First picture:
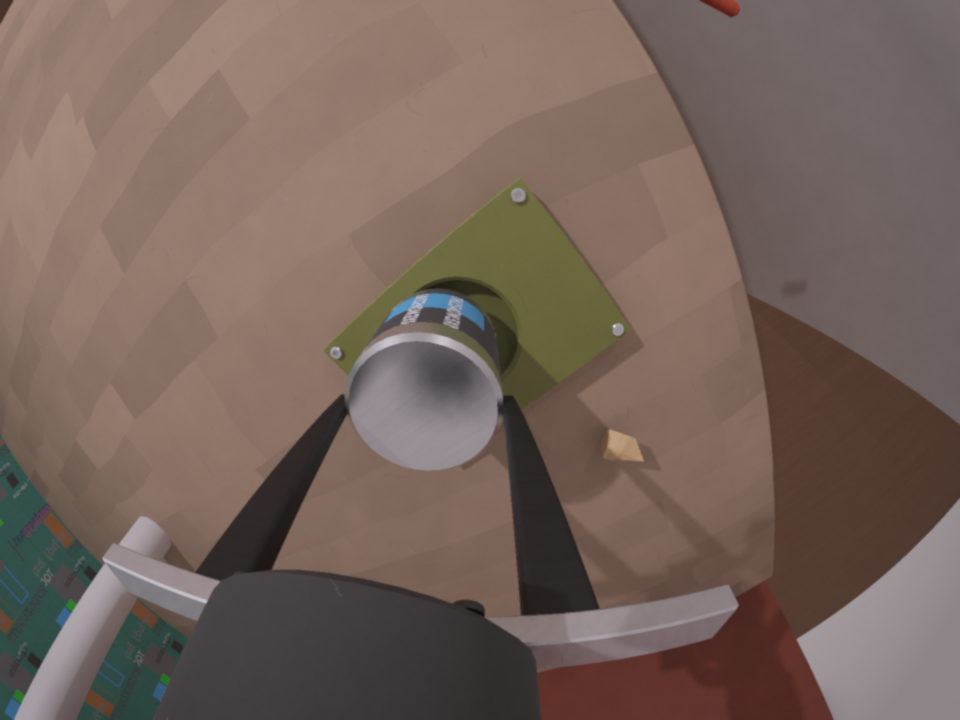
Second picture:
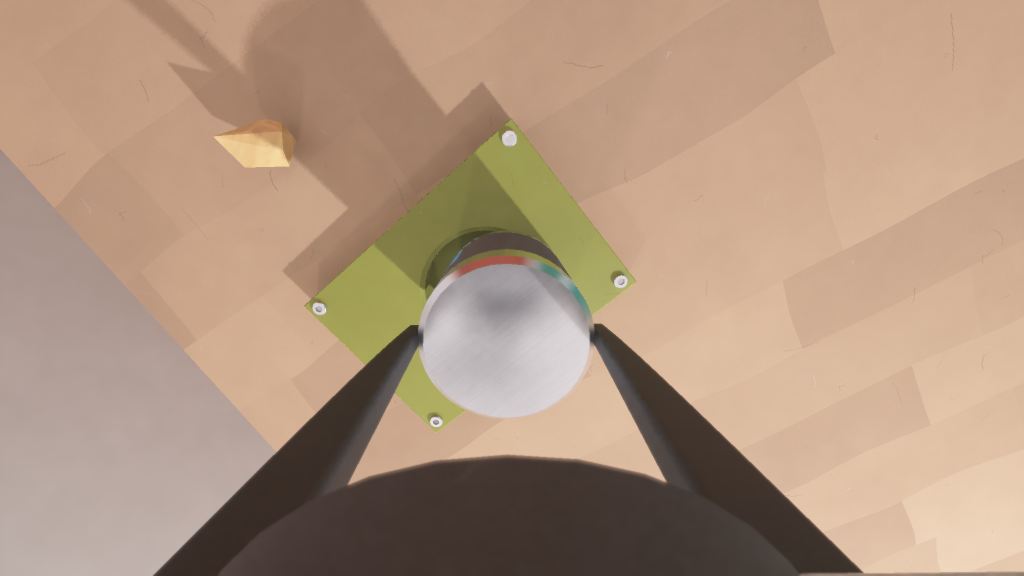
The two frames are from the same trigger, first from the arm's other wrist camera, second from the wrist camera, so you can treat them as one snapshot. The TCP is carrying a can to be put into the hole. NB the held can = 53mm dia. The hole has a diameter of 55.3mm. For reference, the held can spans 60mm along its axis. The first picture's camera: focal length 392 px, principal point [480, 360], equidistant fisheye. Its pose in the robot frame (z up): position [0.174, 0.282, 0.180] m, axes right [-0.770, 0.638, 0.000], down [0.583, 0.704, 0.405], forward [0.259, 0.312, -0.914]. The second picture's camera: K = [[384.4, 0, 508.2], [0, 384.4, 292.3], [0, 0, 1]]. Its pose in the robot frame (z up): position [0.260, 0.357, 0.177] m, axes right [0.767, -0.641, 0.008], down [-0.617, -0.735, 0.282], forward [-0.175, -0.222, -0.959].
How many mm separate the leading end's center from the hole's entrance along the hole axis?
0 mm
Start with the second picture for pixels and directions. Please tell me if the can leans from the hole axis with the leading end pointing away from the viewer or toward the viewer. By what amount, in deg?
0°
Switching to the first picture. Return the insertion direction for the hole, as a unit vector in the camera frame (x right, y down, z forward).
[0.00, -0.41, 0.91]
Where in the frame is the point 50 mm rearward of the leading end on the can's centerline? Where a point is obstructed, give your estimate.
[425, 397]
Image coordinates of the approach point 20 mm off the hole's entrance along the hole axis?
[455, 357]
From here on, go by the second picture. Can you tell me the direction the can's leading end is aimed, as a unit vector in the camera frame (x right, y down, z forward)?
[-0.01, -0.28, 0.96]
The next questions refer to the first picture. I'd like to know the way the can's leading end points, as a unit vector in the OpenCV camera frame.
[0.00, -0.41, 0.91]
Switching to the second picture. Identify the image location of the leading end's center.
[506, 289]
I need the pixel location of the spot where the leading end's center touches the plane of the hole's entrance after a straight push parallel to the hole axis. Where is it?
[506, 289]
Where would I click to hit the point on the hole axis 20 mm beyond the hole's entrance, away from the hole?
[483, 307]
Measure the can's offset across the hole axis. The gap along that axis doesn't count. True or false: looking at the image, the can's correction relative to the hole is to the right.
False
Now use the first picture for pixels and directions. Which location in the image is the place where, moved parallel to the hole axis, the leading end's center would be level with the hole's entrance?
[438, 343]
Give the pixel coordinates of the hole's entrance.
[458, 340]
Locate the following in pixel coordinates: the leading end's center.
[438, 343]
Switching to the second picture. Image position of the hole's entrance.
[486, 293]
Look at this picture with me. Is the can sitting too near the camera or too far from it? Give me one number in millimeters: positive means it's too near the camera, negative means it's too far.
+3 mm
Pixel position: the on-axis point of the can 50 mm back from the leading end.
[506, 332]
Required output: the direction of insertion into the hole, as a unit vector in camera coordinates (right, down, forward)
[-0.01, -0.28, 0.96]
